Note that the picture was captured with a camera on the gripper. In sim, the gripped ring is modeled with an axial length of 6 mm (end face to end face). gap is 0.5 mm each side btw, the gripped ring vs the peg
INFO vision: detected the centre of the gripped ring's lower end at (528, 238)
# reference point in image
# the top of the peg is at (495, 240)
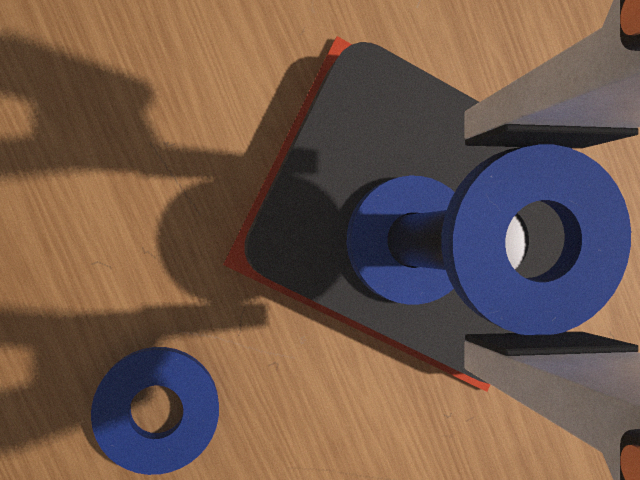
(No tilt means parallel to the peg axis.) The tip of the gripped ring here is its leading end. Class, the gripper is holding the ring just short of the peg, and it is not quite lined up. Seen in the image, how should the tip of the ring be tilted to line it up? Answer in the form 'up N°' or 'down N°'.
down 4.6°

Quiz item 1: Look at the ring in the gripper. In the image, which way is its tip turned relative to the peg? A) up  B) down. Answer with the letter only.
A

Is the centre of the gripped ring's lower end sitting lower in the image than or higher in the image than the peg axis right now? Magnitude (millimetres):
0 mm

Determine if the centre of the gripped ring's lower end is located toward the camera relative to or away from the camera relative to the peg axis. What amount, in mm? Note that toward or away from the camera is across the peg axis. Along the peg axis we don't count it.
5 mm away

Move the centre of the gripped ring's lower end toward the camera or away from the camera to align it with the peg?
toward
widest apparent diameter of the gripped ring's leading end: 183 px
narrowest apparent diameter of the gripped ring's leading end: 168 px
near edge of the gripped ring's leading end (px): (440, 238)
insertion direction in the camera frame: [-0.17, 0.00, 0.98]
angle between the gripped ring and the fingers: 4.6 degrees
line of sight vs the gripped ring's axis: 27.8 degrees
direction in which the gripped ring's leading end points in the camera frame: [-0.17, -0.08, 0.98]
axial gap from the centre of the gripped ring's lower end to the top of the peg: 4 mm
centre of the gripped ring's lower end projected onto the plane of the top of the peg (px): (519, 238)
